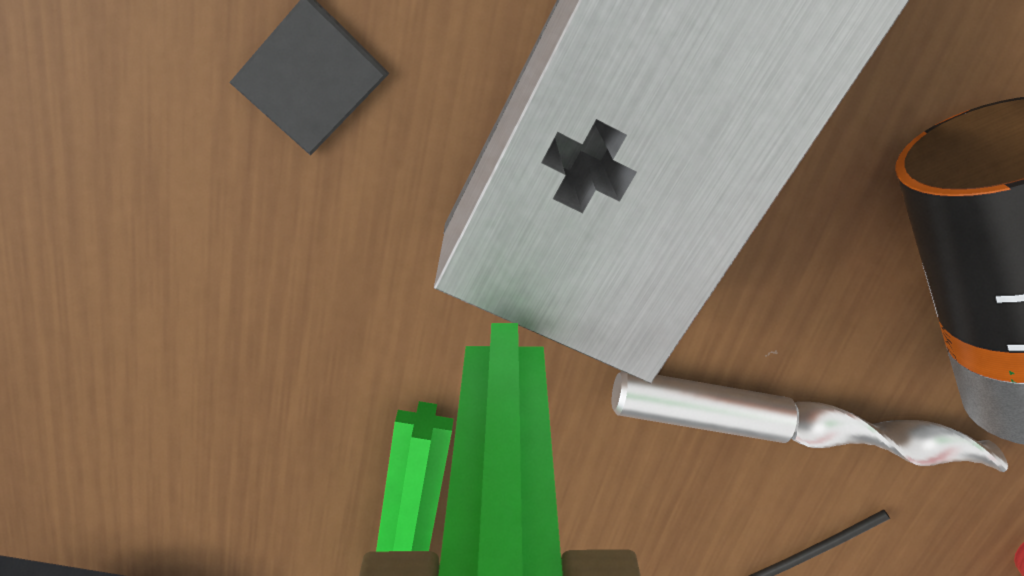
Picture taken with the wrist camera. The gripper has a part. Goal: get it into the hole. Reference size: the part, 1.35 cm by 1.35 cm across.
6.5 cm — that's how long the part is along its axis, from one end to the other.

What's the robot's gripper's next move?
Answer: Turn the part 26 degrees clockwise, as seen from its tail end. Shift the part 18 mm to the right and 31 mm nearer to the camera. Then guide it straight in.

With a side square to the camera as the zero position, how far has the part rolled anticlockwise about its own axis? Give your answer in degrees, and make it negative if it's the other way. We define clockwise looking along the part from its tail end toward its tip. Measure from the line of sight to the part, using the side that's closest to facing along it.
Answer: 1

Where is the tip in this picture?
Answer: x=504, y=357

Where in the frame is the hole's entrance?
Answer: x=589, y=167

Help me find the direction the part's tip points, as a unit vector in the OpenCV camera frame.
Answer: [-0.01, -0.41, 0.91]

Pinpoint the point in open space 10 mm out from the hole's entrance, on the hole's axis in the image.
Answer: x=596, y=185

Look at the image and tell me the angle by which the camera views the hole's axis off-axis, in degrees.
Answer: 17

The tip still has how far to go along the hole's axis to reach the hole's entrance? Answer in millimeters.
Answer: 4 mm

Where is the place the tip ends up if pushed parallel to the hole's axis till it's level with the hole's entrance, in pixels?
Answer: x=504, y=347
